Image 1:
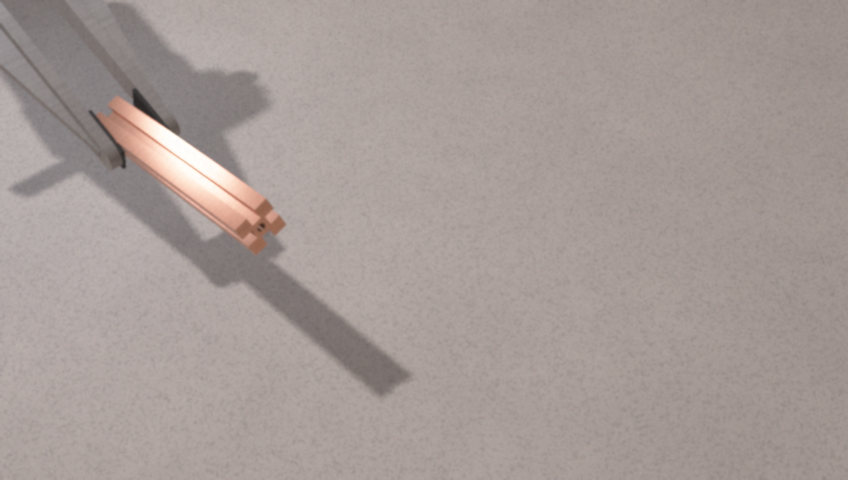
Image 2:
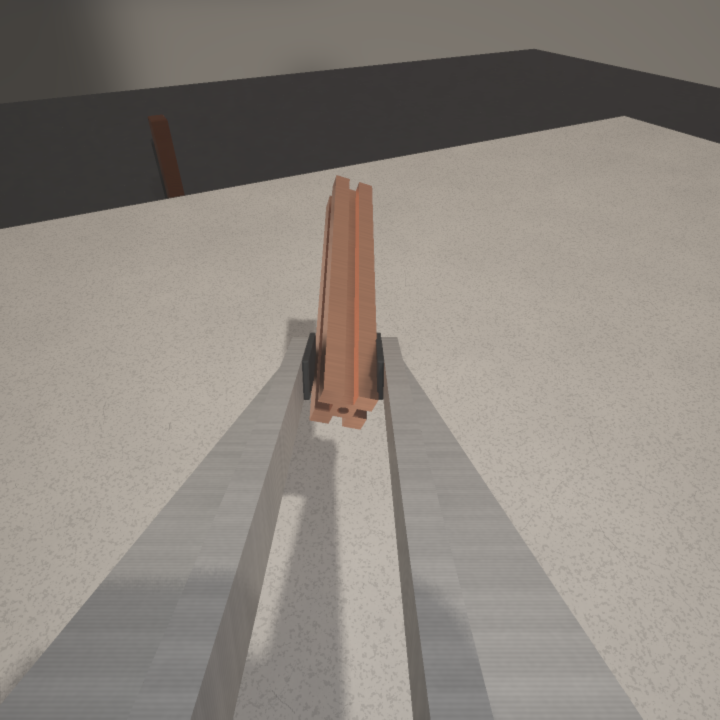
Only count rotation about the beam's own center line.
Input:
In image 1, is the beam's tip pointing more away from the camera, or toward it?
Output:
toward
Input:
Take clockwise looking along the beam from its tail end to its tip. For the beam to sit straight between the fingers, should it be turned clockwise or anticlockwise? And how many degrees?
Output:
anticlockwise, 19 degrees
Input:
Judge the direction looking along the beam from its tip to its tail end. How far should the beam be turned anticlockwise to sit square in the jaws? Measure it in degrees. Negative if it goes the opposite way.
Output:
-19
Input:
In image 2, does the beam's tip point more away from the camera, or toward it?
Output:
away
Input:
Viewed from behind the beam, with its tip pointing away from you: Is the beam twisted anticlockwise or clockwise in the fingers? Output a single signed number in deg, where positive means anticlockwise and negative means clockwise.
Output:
-19
